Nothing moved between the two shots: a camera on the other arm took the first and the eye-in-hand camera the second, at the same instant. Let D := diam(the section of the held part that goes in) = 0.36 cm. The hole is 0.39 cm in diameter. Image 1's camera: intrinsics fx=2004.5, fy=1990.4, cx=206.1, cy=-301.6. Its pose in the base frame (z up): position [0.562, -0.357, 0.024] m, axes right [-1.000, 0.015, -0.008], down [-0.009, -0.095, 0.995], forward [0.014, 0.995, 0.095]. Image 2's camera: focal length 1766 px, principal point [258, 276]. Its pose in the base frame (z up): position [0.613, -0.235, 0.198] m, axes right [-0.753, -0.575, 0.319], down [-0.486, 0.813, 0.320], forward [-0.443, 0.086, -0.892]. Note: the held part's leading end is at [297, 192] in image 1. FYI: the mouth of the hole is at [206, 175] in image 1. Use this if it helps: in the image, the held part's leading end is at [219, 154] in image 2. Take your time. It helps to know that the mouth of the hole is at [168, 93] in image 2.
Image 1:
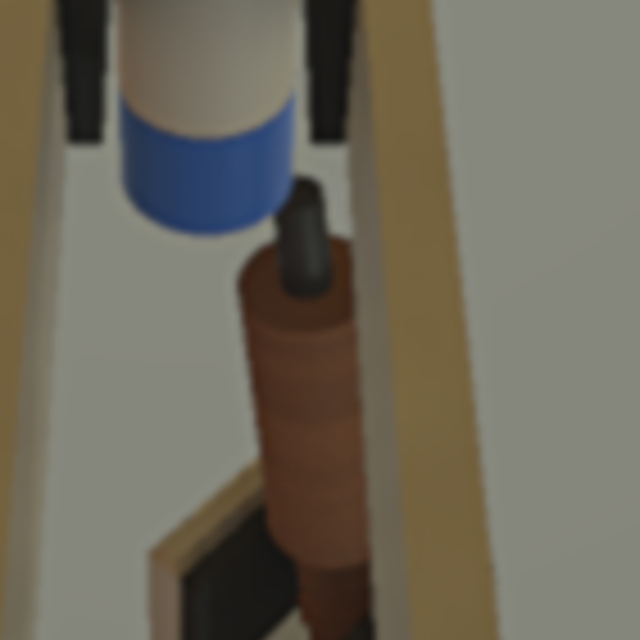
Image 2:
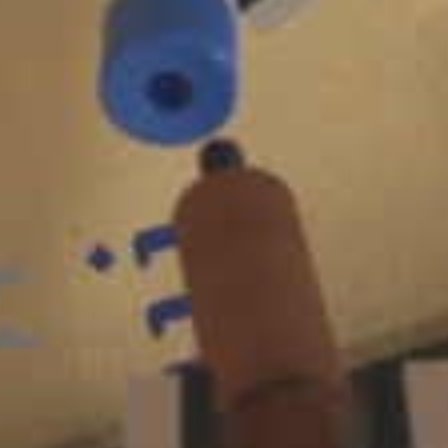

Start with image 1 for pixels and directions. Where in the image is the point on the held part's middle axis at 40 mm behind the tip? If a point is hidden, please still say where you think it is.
[344, 603]
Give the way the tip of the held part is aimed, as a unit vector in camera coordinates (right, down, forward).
[-0.11, -0.88, -0.46]
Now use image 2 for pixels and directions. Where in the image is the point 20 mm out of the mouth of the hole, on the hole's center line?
[162, 259]
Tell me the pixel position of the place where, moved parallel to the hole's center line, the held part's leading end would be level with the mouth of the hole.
[219, 138]
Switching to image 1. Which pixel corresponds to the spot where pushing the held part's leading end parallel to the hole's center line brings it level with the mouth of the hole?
[297, 168]
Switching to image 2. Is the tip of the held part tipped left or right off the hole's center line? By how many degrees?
Left, 8 degrees
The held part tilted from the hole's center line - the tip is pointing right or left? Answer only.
Left
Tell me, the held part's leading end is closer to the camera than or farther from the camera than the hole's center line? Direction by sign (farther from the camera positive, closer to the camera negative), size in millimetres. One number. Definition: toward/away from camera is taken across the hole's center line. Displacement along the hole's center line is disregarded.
4
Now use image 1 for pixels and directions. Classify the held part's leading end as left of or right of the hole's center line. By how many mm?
Right, 6 mm
